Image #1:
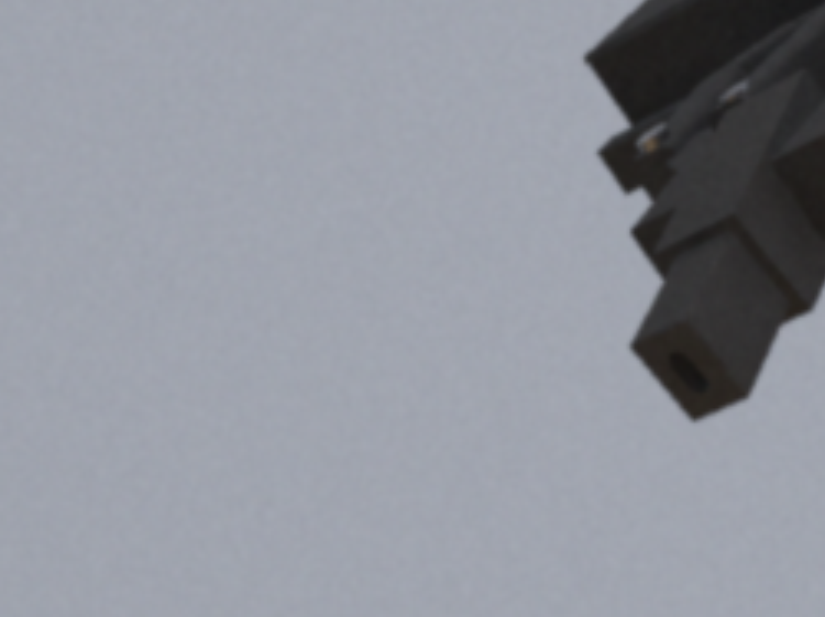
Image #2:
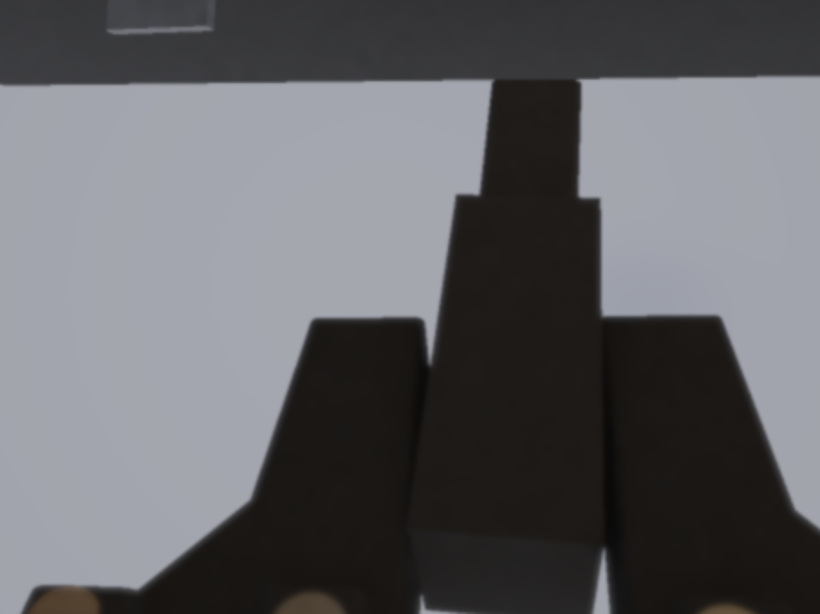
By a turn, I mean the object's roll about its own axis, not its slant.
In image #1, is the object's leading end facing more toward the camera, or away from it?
toward
